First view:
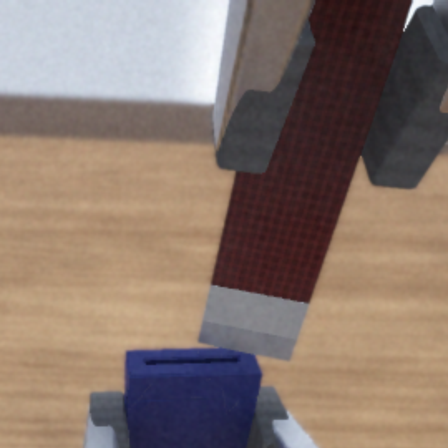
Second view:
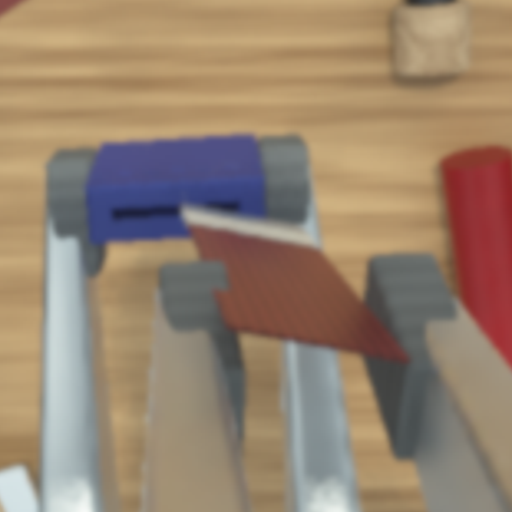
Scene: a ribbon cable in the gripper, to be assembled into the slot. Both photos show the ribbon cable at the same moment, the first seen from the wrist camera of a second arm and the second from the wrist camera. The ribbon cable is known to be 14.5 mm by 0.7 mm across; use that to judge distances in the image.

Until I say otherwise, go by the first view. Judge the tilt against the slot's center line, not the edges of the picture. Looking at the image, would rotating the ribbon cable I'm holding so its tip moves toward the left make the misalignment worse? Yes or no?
Yes

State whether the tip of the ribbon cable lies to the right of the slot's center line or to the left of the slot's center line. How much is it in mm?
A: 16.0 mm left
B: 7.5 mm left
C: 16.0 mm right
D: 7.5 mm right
D

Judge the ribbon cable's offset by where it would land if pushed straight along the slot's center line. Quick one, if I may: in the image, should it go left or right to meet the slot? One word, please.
left

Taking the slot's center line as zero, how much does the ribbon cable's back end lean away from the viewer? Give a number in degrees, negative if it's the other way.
6

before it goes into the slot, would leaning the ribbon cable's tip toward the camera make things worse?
yes

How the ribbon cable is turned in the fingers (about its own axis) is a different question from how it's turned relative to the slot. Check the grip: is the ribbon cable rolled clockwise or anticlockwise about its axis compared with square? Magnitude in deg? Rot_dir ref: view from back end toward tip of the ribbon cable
14° clockwise

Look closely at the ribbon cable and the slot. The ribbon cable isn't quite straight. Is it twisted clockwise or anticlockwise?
clockwise

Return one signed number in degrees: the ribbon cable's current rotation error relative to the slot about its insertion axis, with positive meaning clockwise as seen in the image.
16
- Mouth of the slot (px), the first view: [192, 359]
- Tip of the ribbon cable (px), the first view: [243, 351]
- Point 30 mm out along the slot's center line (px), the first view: [216, 168]
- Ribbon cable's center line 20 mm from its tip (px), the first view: [278, 226]
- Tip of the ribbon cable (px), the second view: [241, 217]
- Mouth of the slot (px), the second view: [175, 211]
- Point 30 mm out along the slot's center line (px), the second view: [167, 301]
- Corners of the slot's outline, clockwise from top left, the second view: [111, 210], [239, 202], [239, 212], [112, 220]
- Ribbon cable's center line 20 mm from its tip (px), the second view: [267, 259]
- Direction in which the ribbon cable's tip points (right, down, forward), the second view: [-0.05, -0.24, 0.97]
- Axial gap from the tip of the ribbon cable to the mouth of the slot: 1.9 mm
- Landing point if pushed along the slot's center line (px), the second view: [241, 212]
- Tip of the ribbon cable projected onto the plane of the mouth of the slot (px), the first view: [241, 360]

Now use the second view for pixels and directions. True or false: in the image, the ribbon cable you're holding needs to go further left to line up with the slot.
True

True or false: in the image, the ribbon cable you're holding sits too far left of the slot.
False
